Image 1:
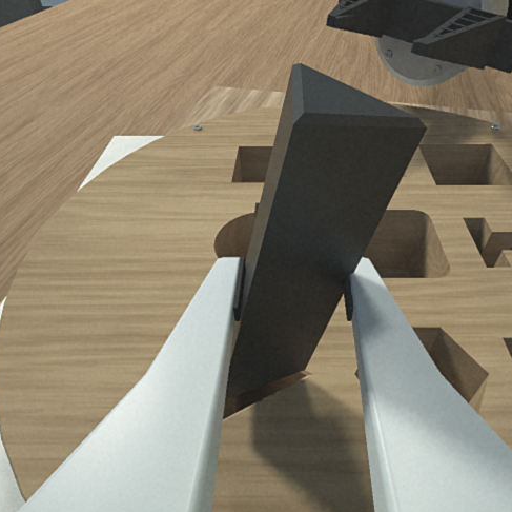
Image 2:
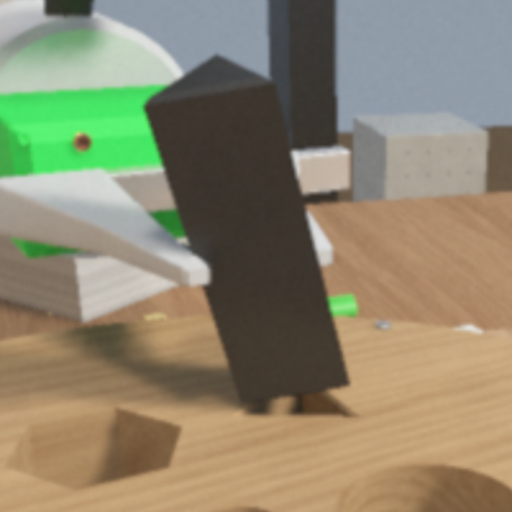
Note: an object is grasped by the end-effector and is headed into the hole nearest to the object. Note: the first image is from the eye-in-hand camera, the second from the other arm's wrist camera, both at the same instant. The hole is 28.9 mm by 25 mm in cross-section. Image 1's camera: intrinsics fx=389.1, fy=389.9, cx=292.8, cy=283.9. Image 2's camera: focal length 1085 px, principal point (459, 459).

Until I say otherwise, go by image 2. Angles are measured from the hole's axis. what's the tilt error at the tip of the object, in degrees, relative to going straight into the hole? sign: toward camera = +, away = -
-9°
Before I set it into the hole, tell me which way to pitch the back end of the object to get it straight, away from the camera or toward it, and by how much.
Away from the camera by 9°
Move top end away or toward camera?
away
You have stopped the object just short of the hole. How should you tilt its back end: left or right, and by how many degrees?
Right, 12°
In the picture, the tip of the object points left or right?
right
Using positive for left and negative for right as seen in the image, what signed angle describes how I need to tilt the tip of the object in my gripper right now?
12°
